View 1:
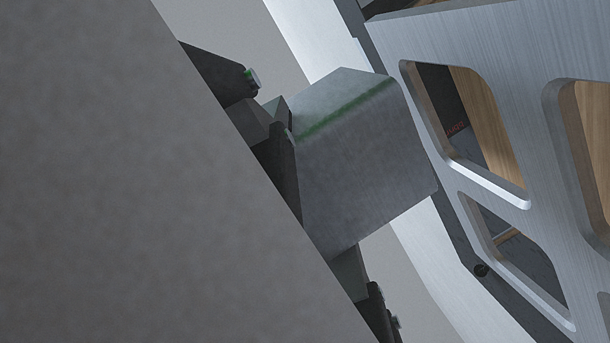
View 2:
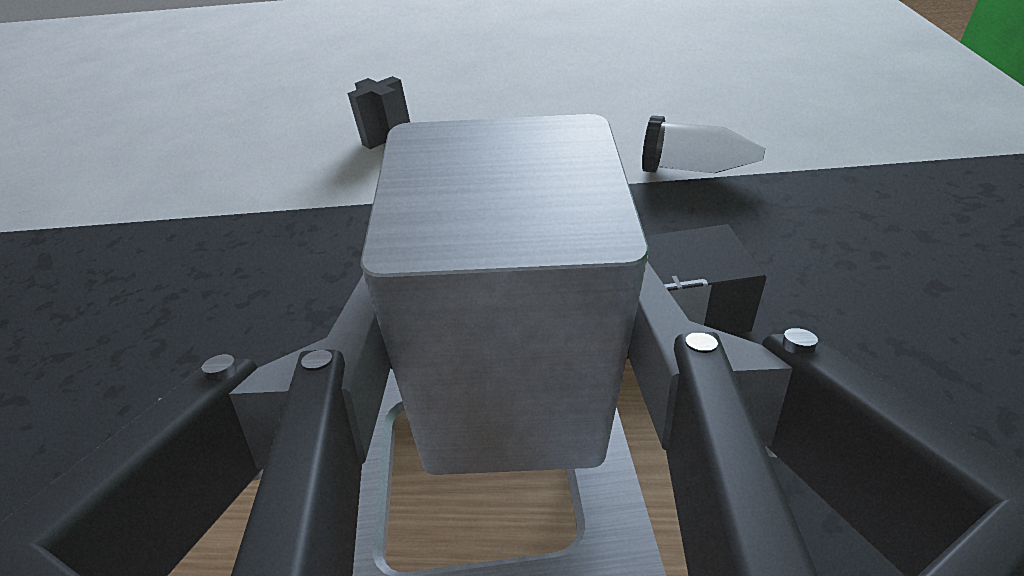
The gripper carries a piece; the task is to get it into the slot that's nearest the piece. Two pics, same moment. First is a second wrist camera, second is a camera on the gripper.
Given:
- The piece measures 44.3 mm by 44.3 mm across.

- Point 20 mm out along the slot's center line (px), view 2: [464, 423]
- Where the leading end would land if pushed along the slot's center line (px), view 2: [516, 433]
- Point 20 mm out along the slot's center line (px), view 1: [407, 159]
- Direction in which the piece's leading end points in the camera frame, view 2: [0.03, 0.69, 0.72]
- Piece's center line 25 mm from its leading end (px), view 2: [508, 332]
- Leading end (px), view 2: [510, 392]
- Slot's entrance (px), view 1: [456, 128]
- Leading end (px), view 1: [385, 124]
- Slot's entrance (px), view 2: [475, 466]
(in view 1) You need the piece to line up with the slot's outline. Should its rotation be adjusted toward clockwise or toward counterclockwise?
It should be adjusted toward counterclockwise.
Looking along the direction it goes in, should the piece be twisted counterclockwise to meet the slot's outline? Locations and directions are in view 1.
Yes.
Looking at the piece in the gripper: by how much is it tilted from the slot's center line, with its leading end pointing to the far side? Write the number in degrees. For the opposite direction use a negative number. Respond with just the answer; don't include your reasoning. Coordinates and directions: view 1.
6
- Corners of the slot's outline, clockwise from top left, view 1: [397, 62], [481, 74], [530, 211], [442, 159]
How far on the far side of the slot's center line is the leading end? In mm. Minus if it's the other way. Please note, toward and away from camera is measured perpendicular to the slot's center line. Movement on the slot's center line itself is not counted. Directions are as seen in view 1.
2
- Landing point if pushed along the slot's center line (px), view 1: [430, 95]
